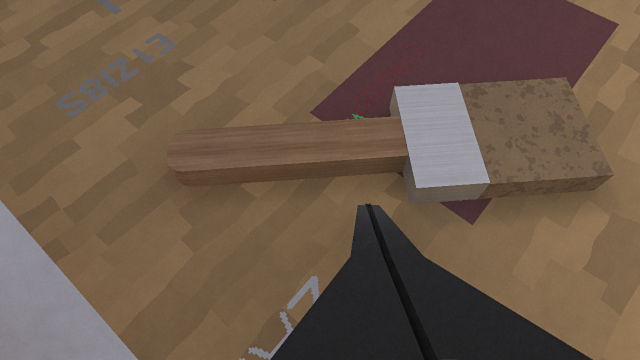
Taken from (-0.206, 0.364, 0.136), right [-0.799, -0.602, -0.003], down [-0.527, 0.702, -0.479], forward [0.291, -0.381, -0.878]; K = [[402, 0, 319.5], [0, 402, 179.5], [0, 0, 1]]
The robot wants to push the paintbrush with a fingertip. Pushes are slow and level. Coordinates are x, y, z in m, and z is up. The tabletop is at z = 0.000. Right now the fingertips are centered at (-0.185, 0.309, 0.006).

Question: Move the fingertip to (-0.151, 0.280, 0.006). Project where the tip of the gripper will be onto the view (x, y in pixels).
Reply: (337, 115)

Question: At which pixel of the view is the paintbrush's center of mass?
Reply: (416, 142)

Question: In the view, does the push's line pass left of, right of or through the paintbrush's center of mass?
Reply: Left of it

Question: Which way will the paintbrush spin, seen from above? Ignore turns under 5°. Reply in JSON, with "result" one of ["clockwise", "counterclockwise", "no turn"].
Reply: {"result": "clockwise"}
